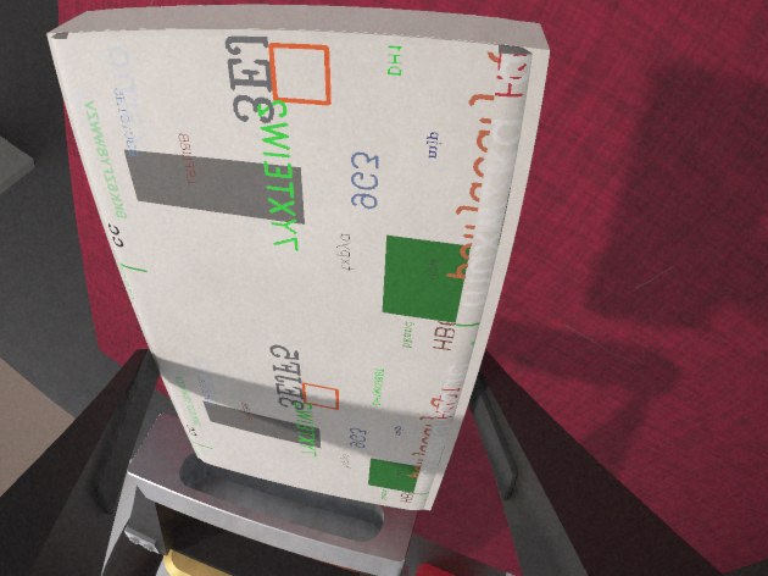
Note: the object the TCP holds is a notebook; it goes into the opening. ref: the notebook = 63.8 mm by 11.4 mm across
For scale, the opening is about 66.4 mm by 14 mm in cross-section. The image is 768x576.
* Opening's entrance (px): (277, 496)
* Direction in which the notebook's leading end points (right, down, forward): [0.05, 0.81, 0.59]
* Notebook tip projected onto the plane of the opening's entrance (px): (316, 507)

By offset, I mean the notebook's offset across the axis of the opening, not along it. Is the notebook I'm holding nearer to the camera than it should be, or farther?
It's nearer than it should be.

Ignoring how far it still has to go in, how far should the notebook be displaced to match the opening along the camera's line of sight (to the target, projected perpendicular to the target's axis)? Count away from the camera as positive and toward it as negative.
+5.9 mm

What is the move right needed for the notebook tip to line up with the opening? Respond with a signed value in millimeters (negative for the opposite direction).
-11.1

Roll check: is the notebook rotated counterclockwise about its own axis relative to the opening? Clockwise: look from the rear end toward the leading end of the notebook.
Yes

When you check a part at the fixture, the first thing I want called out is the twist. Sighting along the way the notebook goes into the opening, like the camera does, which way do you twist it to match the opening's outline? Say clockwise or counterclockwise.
clockwise

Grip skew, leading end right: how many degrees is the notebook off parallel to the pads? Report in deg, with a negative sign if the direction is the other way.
0

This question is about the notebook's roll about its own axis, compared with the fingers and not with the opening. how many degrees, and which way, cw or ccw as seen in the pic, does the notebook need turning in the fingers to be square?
17° ccw

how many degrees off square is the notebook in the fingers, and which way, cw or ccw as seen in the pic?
17° cw
